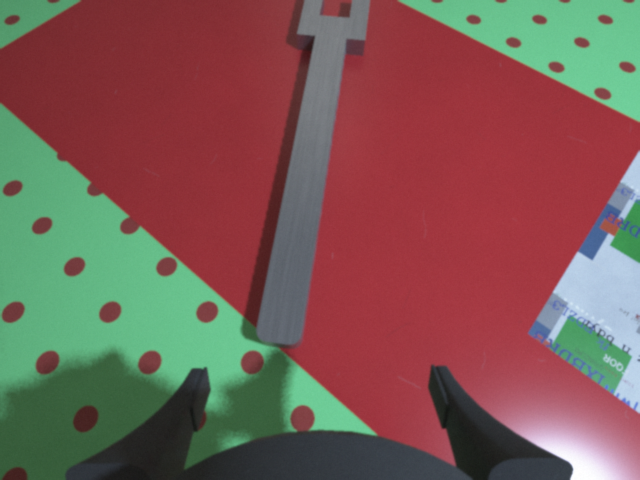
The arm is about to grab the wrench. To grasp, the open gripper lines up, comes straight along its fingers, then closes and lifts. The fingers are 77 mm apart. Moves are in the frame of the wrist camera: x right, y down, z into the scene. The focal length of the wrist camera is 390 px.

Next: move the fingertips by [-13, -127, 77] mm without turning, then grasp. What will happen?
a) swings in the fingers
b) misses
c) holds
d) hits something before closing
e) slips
b

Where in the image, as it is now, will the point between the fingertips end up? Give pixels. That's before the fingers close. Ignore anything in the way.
[295, 95]

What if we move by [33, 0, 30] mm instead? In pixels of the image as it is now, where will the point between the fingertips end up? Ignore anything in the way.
[396, 352]

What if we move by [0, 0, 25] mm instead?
[319, 355]

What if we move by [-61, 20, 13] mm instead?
[161, 416]

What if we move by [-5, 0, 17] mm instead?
[306, 361]
